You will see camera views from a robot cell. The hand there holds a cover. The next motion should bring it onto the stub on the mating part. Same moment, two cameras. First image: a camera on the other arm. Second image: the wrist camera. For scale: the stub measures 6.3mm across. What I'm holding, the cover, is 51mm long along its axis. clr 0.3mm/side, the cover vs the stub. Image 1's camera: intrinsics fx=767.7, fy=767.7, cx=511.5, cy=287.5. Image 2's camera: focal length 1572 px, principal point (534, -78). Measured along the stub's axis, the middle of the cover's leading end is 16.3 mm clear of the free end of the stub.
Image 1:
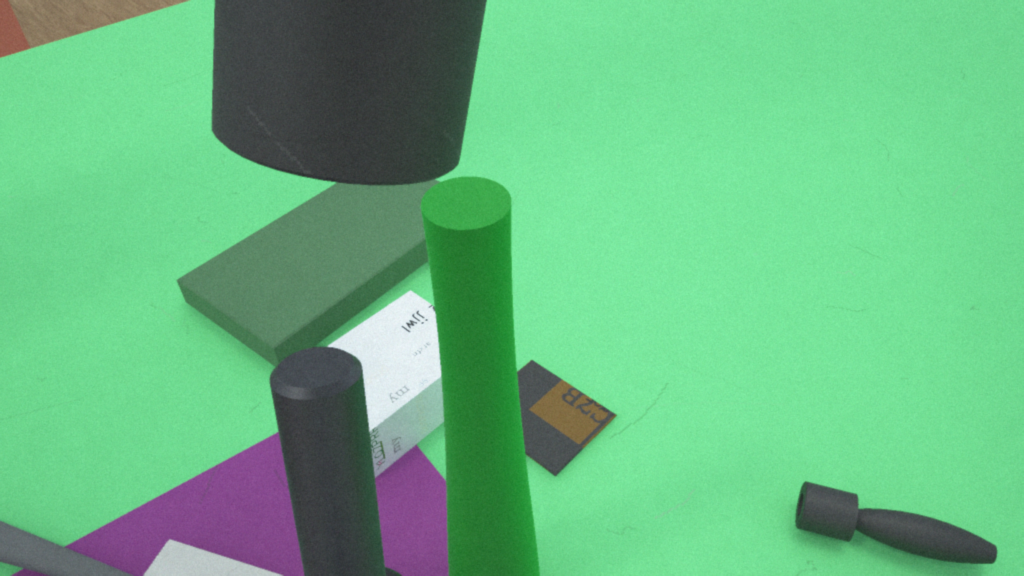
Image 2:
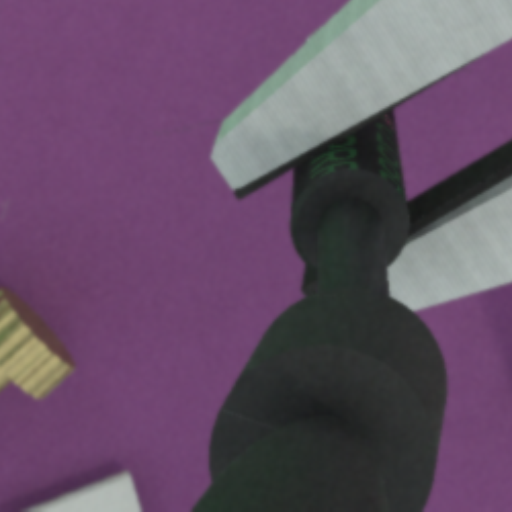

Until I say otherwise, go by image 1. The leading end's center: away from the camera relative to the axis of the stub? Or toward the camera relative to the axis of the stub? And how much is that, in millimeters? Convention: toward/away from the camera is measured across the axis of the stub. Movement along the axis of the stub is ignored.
toward, 2.5 mm
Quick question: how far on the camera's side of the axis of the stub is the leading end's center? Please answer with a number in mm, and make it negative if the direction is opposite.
2.5
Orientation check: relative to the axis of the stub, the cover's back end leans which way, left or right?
right
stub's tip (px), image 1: (315, 366)
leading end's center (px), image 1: (340, 143)
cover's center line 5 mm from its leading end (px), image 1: (348, 56)
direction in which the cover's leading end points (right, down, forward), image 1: [-0.19, 0.88, 0.43]
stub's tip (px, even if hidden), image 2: (354, 338)
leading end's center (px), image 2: (348, 384)
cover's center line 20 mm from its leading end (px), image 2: (309, 494)
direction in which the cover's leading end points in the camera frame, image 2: [0.00, -0.02, 1.00]
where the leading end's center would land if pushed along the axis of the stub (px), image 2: (346, 290)
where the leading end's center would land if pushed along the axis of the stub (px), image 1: (366, 379)
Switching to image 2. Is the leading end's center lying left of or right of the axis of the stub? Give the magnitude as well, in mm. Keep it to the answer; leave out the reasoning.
left, 0.5 mm
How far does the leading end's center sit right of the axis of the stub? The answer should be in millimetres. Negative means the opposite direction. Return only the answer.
-0.5
